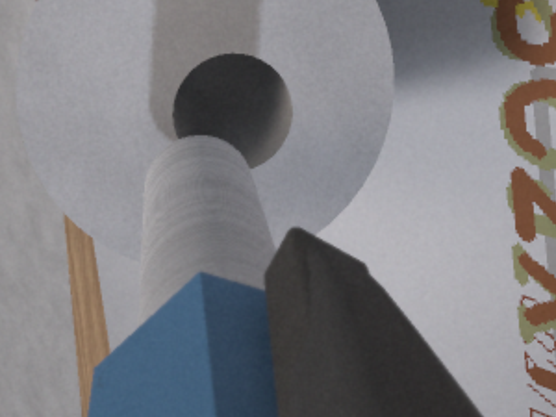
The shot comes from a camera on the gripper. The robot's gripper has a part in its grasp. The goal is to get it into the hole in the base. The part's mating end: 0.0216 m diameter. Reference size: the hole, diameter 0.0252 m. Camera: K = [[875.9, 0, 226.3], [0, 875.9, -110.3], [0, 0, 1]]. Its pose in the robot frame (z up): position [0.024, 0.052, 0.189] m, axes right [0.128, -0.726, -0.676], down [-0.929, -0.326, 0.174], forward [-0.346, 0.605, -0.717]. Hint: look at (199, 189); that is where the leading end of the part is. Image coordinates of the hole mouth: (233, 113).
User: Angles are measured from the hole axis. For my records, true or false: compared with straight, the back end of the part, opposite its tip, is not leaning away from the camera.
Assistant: True
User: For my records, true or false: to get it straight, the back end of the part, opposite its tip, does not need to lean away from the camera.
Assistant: False
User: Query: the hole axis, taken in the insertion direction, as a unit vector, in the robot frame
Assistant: [-0.32, 0.67, -0.67]
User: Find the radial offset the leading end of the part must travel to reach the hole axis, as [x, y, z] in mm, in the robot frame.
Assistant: [12.2, -1.4, -7.3]
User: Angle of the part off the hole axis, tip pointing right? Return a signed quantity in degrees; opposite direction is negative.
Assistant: 0
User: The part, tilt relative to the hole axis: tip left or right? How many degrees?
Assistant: 0°
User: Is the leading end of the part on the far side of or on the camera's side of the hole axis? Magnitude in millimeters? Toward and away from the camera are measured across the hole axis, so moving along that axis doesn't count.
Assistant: far side, 10 mm
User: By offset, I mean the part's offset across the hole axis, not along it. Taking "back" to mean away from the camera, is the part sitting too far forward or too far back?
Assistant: too far back
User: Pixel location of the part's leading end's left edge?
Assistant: (145, 202)
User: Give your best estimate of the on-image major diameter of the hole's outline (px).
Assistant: 121 px
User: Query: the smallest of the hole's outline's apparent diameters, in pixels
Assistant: 117 px
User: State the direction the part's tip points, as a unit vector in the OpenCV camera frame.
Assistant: [-0.08, -0.01, 1.00]
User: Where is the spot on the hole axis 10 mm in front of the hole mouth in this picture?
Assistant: (237, 127)
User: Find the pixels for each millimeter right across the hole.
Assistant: 4.8
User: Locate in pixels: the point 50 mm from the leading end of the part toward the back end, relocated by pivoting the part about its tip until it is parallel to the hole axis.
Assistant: (215, 324)
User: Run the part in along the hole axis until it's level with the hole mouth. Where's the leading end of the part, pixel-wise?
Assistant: (196, 171)
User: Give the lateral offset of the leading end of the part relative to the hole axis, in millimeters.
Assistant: 14 mm
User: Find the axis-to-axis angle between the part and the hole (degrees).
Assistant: 2°
